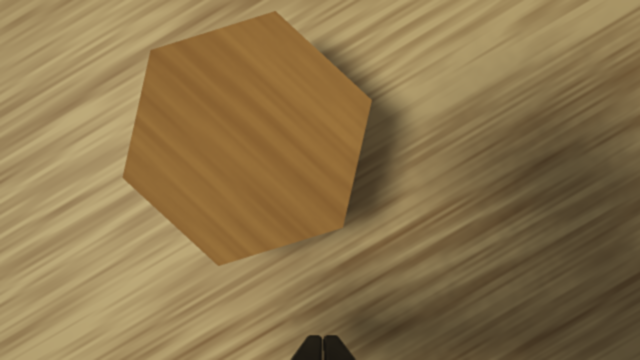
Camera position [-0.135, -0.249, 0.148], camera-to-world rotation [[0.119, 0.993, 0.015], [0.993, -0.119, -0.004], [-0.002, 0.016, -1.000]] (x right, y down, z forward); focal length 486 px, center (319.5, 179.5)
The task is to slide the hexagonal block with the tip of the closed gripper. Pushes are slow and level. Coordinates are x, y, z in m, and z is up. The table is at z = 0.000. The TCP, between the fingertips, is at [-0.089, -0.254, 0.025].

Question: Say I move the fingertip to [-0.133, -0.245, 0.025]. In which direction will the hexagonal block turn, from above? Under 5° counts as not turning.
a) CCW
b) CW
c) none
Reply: a

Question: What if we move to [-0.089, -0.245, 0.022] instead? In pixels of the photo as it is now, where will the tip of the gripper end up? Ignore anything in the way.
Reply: [358, 345]

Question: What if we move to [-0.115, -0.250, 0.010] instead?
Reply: [326, 243]
